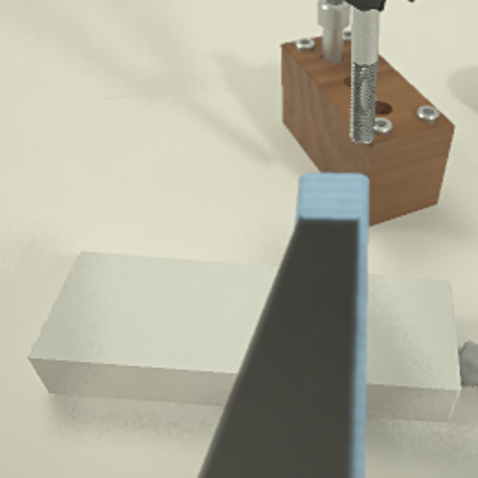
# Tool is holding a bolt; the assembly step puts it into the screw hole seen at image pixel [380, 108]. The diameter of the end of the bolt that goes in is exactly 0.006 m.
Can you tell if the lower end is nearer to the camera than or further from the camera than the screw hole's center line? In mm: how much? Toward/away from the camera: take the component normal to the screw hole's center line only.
17.0 mm nearer
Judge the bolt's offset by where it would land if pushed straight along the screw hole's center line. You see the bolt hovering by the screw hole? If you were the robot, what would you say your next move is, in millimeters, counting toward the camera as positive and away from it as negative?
-17.0 mm
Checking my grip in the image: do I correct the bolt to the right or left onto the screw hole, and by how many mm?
Right, 3.9 mm
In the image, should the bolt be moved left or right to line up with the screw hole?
Right
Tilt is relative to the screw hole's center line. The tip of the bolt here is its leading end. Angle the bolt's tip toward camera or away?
toward
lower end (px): (362, 136)
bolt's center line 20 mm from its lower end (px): (364, 63)
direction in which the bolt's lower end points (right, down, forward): [-0.02, 0.65, 0.76]
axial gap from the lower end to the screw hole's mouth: 2.3 mm
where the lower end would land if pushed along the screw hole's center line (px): (361, 144)
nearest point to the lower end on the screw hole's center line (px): (381, 100)
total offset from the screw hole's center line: 17.4 mm
